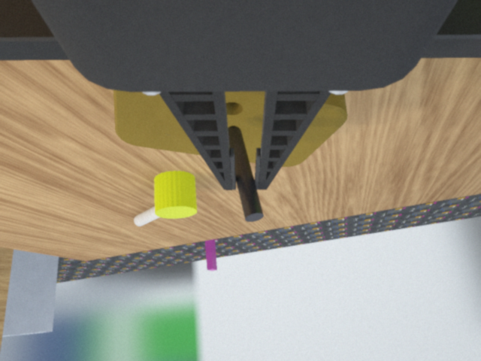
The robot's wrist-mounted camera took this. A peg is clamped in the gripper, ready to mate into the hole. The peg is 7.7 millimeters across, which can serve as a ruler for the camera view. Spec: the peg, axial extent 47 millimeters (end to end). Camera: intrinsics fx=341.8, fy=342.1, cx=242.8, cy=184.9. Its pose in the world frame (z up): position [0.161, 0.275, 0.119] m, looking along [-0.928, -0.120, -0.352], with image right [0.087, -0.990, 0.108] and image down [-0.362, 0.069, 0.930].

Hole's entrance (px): (231, 108)
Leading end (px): (232, 127)
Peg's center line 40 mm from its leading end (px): (250, 201)
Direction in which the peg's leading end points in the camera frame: [-0.21, -0.85, 0.49]

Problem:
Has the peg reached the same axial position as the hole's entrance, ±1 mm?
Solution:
No
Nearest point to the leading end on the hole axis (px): (231, 121)
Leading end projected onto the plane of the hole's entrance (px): (232, 115)
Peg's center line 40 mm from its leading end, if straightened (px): (230, 208)

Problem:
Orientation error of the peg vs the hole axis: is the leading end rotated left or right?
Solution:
Left

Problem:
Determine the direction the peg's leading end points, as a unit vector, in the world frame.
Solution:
[-0.17, 0.09, -0.98]

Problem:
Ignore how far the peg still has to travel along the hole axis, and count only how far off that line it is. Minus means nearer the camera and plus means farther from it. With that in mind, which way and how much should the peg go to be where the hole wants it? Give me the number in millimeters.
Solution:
-5.5 mm

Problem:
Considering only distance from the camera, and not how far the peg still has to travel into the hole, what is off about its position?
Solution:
It is too far from the camera

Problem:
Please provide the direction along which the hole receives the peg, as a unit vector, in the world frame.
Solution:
[-0.02, -0.11, -0.99]

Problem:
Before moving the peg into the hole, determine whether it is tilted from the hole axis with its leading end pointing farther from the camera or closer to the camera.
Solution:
Farther
